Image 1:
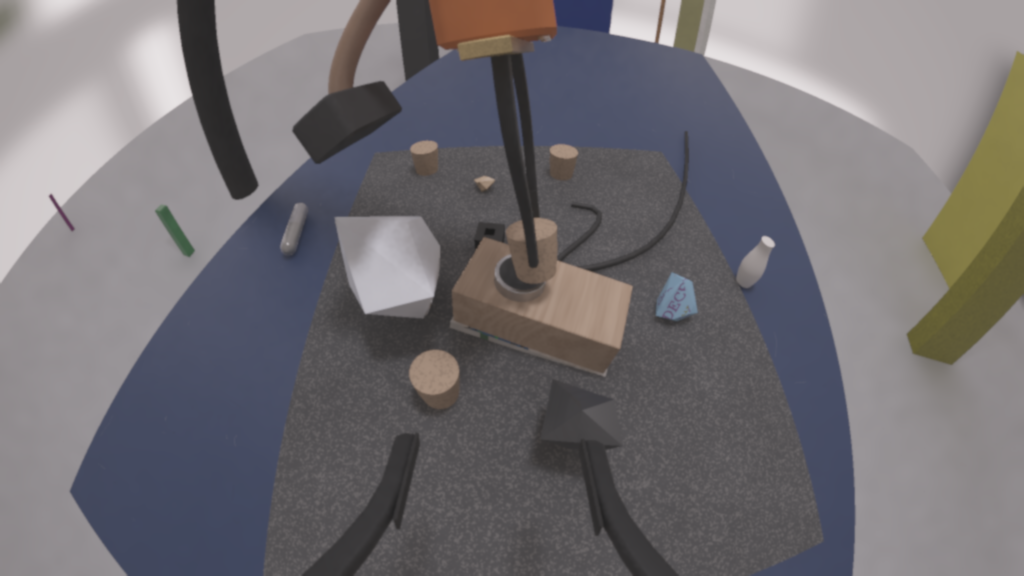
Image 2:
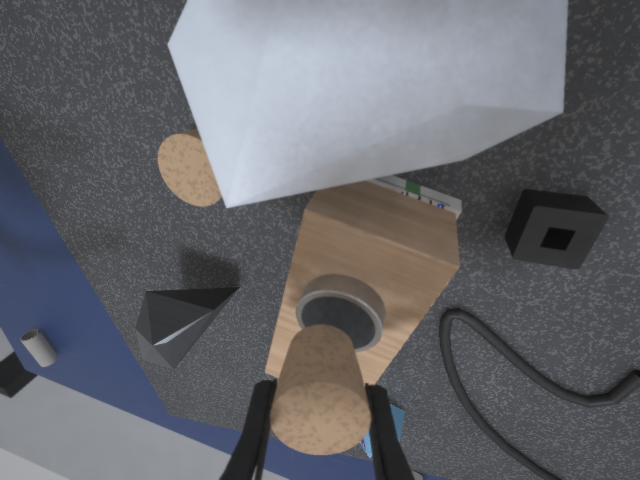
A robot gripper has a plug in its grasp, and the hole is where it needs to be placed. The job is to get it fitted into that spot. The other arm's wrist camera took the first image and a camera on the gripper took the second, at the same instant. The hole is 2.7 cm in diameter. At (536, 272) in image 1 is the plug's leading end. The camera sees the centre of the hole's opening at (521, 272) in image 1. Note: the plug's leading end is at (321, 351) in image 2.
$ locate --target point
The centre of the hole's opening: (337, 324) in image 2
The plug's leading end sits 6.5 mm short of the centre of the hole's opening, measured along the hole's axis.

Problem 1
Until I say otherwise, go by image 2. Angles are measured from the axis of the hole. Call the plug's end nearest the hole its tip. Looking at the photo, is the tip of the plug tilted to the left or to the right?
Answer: To the left.
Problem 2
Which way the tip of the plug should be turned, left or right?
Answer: It should be turned to the right.
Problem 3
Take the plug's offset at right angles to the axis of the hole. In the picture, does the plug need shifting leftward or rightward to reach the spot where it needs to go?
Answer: It needs shifting rightward.
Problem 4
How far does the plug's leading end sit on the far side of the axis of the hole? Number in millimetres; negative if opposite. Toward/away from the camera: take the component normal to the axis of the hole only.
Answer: 9
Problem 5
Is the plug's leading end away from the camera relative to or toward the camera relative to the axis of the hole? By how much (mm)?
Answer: 9 mm away
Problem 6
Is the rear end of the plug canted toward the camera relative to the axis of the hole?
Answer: yes
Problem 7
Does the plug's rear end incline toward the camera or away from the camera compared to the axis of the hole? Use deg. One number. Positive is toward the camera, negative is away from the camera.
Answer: 17
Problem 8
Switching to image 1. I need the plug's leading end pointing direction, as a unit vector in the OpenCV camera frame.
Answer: [0.15, 0.82, 0.55]
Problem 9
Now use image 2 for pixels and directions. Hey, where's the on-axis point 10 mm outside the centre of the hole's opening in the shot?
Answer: (329, 347)
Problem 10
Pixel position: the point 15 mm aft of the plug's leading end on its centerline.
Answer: (320, 384)
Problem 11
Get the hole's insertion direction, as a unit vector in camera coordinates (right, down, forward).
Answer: [0.28, -0.57, 0.77]
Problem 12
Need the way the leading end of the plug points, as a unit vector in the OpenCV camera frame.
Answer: [0.01, -0.38, 0.93]
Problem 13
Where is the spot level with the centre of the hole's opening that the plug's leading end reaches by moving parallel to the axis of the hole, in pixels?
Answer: (326, 336)
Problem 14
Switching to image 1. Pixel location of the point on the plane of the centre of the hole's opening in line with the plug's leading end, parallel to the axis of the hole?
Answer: (535, 279)
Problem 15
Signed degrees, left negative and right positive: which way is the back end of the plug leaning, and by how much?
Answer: -15°
